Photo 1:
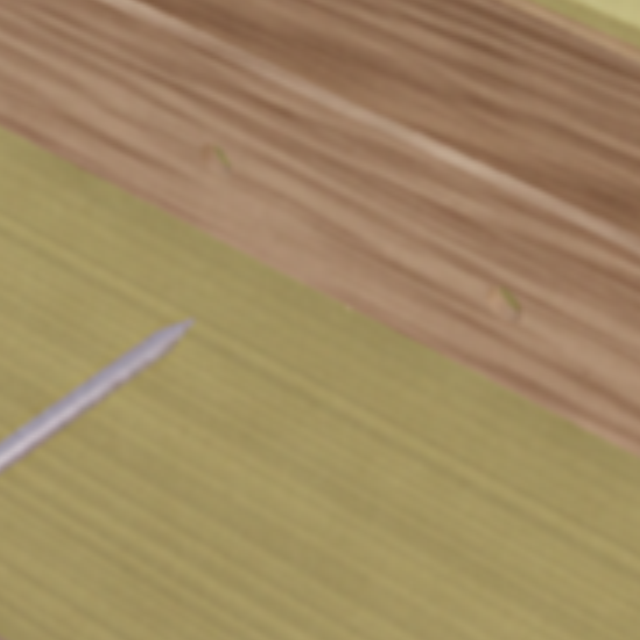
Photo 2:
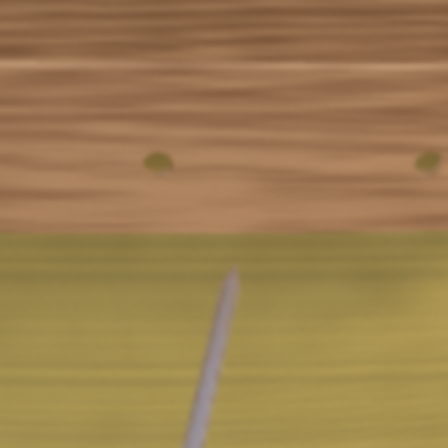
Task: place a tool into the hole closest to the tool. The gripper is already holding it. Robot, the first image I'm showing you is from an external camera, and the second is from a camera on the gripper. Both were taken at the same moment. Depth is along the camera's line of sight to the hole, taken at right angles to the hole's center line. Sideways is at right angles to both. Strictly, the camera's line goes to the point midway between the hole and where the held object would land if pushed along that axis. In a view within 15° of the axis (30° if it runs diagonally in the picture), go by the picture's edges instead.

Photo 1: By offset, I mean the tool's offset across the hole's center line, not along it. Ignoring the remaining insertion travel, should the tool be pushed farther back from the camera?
Yes.
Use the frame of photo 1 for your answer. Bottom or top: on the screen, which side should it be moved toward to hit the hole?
top
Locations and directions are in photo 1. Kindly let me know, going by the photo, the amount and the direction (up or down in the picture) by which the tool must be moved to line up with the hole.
Up, 10.7 mm
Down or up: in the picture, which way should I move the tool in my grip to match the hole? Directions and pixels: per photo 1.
up
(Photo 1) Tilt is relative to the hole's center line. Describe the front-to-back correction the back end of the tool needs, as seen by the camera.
Leaning toward the camera
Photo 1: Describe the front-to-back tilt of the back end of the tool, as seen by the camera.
Leaning away from the camera
